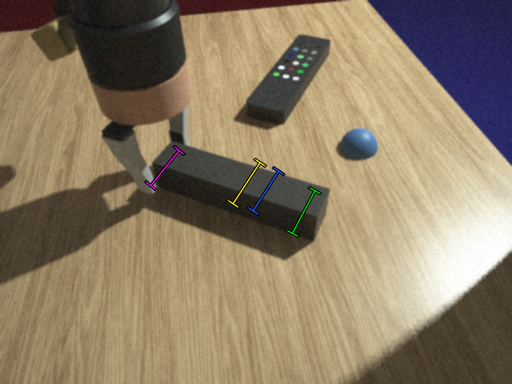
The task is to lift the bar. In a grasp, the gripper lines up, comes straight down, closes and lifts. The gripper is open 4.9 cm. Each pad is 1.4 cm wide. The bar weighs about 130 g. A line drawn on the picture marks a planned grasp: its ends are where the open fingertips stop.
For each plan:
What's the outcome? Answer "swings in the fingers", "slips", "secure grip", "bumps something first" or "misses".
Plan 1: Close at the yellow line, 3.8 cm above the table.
misses
